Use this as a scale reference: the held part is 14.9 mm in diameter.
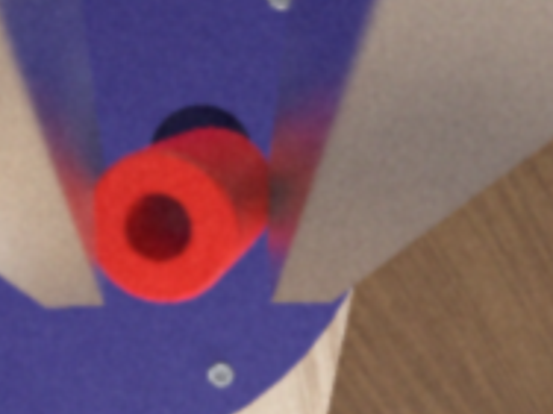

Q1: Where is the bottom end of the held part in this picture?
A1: [212, 191]
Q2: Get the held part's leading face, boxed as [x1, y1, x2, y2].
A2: [150, 128, 276, 253]
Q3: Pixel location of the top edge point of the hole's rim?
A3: [201, 104]
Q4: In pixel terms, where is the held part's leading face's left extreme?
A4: [150, 189]
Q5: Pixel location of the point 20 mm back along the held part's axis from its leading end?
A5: [158, 227]
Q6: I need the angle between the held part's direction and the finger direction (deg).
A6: 41 degrees
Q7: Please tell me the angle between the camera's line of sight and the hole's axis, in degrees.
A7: 7 degrees
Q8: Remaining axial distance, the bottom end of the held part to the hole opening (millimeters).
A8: Unclear from nearly end-on: probably 28 to 42 mm. A look from the side would help.
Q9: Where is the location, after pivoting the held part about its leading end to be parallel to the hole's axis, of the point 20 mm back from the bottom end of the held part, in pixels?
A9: [220, 224]
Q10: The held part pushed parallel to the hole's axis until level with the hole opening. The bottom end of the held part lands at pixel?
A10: [204, 158]
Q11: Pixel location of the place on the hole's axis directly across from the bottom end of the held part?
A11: [208, 186]
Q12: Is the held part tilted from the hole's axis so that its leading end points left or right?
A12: right
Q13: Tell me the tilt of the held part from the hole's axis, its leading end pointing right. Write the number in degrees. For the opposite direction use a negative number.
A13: 17
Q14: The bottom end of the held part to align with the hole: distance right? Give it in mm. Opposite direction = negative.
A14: -0.4
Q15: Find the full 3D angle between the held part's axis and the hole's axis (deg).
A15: 17 degrees
